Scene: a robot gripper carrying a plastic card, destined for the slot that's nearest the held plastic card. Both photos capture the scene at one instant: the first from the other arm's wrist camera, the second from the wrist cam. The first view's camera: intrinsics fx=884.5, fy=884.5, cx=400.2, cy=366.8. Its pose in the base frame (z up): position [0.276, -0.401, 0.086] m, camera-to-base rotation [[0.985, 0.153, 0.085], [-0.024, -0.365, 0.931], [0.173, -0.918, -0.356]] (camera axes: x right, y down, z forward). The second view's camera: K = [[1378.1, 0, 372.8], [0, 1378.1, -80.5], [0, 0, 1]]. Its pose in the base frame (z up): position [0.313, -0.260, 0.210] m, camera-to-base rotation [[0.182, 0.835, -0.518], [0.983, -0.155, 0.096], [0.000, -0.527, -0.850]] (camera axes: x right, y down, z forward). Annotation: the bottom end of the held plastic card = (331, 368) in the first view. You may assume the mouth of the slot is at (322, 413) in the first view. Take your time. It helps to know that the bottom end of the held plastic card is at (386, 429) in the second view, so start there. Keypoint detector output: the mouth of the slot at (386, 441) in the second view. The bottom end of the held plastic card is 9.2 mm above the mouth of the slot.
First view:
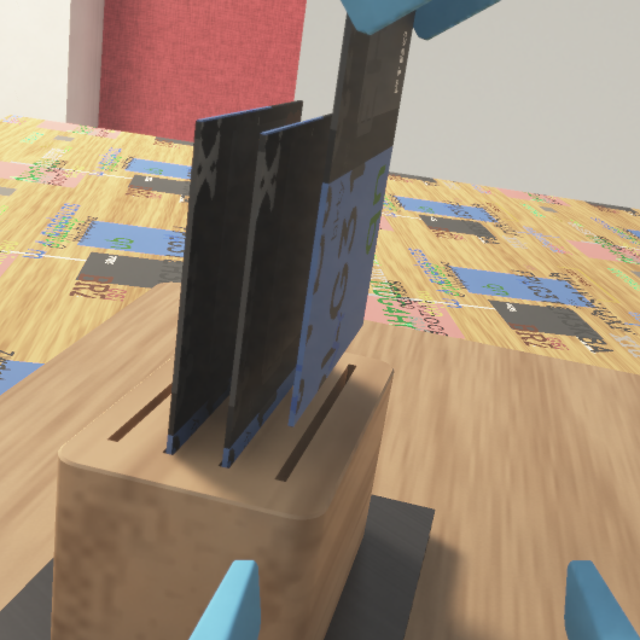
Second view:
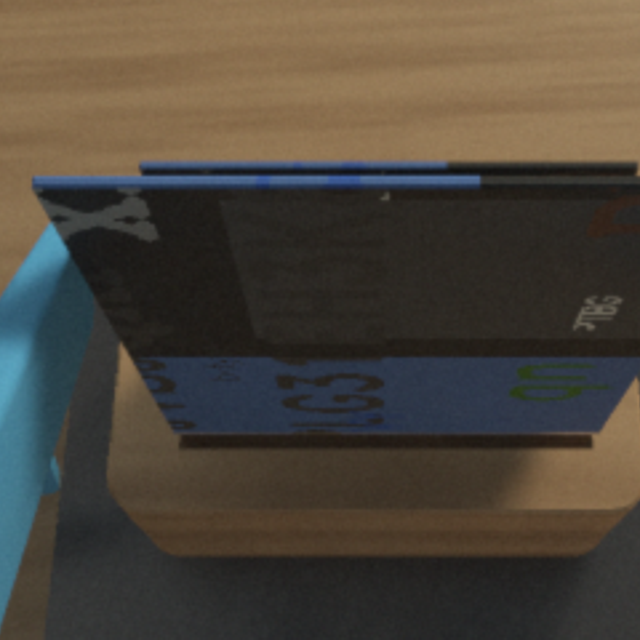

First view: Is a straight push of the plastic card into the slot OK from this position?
Yes. It's lined up and straight, so guide it straight in.
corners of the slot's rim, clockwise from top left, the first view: (348, 364), (356, 366), (286, 480), (275, 477)
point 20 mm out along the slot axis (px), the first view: (338, 311)
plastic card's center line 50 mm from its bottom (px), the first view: (376, 82)
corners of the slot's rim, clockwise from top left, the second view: (183, 434), (588, 434), (589, 448), (182, 448)
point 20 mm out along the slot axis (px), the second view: (387, 407)
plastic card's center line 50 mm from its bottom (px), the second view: (390, 318)
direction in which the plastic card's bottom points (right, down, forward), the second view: [0.00, 0.53, 0.85]
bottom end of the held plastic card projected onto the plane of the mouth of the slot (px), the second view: (386, 444)
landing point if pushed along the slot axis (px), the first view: (324, 414)
